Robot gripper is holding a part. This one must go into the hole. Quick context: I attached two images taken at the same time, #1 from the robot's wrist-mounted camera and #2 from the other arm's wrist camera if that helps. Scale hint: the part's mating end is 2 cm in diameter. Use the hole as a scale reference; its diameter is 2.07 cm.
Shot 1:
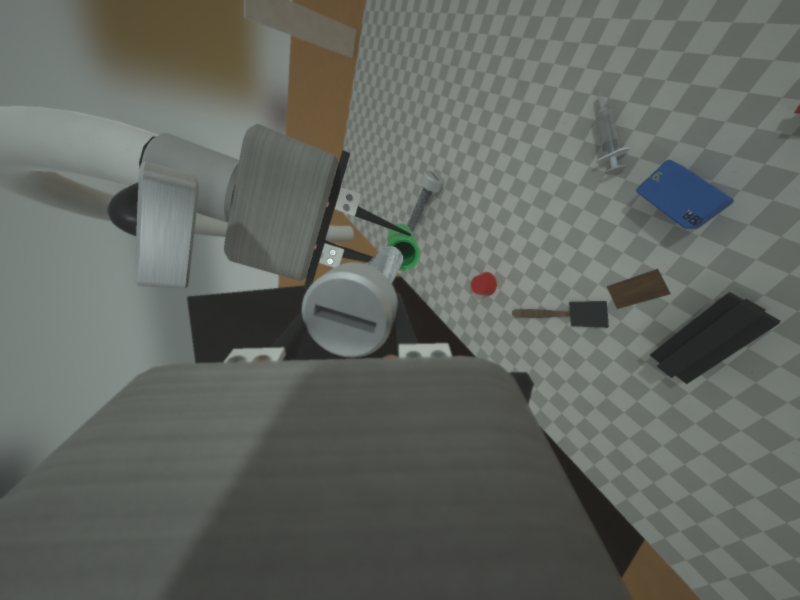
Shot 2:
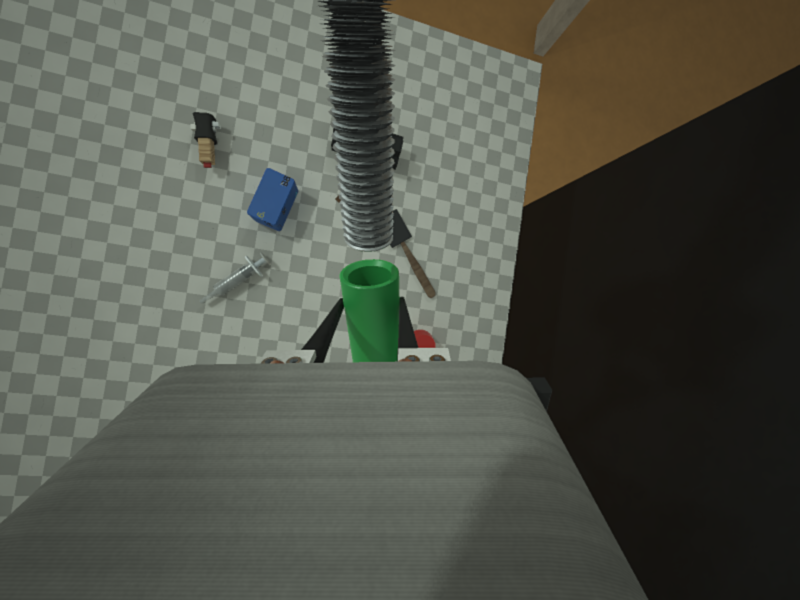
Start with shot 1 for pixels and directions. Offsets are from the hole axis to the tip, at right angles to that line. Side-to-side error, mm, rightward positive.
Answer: -10.8 mm
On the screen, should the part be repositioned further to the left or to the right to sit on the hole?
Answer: It should be repositioned further to the right.
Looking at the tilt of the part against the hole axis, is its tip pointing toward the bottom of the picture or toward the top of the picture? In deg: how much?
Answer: Down, 1°
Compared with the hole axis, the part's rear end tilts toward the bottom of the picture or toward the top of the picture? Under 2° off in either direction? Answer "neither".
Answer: neither
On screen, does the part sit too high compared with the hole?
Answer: Yes
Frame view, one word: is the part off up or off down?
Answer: up
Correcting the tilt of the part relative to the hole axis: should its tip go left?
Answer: Yes
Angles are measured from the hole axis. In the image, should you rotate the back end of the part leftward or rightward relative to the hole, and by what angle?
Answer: Rightward, 9°
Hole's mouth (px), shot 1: (403, 254)
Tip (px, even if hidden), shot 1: (390, 258)
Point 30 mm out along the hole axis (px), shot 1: (405, 263)
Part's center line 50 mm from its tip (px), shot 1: (377, 276)
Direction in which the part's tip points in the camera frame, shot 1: [0.13, -0.34, 0.93]
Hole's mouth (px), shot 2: (369, 272)
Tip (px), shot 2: (368, 239)
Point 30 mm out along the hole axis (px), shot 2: (363, 208)
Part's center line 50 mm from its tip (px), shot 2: (360, 87)
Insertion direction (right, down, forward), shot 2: [0.02, 0.83, 0.56]
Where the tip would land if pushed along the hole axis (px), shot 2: (372, 283)
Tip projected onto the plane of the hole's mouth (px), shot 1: (390, 252)
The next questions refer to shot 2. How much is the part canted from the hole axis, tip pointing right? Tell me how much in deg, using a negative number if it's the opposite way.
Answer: -1
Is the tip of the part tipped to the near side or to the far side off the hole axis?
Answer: Far side
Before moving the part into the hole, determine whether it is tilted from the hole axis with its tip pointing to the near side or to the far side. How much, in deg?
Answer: Far side, 9°
